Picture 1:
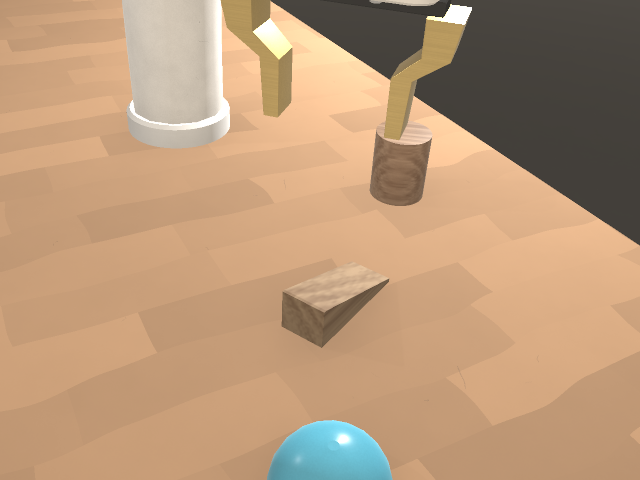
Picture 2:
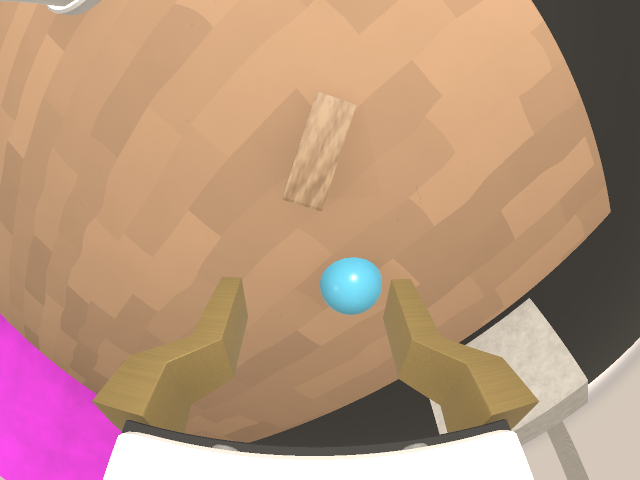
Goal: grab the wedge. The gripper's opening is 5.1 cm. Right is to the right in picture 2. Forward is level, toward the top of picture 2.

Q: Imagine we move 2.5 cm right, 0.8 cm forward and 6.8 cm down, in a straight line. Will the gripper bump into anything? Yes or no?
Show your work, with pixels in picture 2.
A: Path of the gripper's tip: (316, 300) to (361, 205)
Height above the table: 13.6 cm to 6.8 cm
Nothing is in the way.
Answer: No

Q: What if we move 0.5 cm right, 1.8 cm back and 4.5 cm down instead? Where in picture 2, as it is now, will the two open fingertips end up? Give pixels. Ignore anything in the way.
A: (276, 267) and (374, 268)

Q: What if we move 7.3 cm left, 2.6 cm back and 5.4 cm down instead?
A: (156, 268) and (233, 271)

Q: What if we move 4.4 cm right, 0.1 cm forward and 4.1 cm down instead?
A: (355, 238) and (453, 240)
